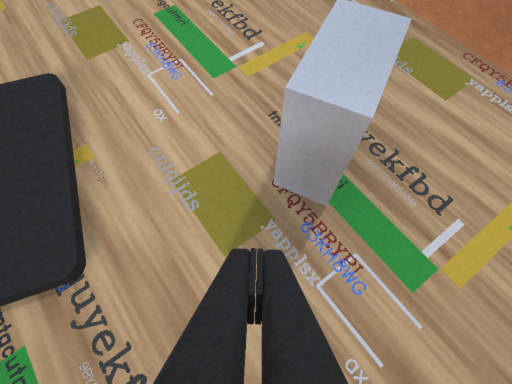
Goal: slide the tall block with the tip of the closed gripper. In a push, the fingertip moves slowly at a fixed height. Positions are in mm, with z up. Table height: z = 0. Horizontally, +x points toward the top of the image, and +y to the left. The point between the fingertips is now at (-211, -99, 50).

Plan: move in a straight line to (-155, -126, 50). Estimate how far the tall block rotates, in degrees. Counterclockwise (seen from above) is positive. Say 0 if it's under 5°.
0
